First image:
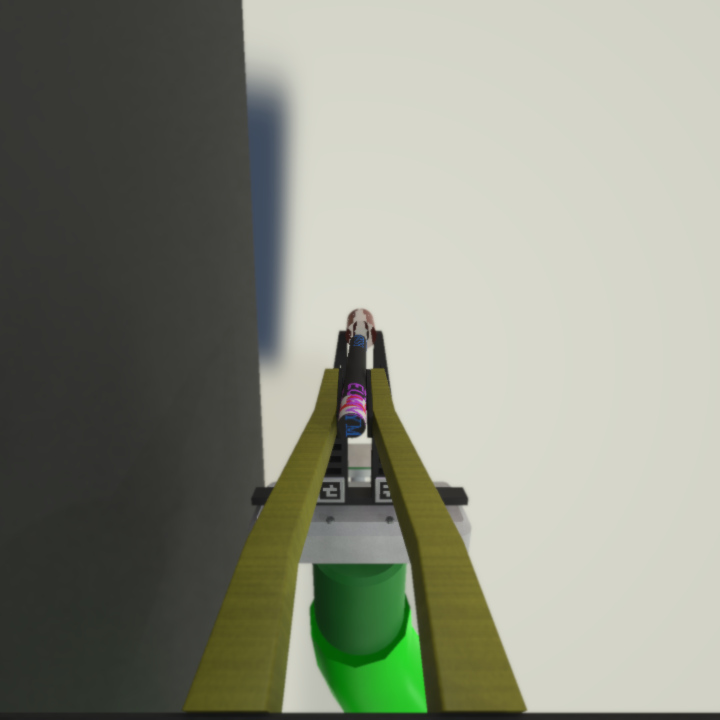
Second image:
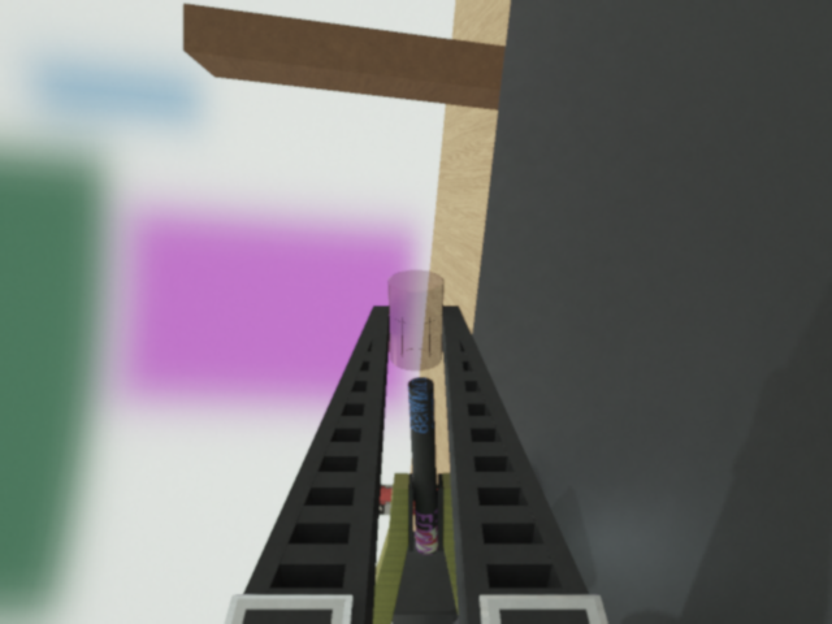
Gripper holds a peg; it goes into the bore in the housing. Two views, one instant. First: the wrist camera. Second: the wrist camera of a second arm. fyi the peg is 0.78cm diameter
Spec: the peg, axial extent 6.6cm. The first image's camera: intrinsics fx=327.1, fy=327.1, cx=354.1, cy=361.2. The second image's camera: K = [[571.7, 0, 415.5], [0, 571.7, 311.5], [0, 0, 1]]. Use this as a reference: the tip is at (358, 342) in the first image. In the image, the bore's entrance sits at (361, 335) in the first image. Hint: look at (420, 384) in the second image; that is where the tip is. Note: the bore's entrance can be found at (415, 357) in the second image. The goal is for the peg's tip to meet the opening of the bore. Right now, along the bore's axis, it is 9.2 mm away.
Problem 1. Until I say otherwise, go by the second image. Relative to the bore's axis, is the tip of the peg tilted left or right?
left

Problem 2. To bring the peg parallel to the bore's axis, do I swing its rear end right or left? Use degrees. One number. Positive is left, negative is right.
2
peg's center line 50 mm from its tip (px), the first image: (354, 396)
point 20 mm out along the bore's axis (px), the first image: (361, 351)
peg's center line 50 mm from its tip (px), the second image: (425, 510)
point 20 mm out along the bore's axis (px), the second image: (415, 414)
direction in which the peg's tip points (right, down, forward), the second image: [-0.04, -0.90, -0.44]
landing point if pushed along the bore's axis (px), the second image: (420, 357)
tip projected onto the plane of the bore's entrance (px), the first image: (358, 335)
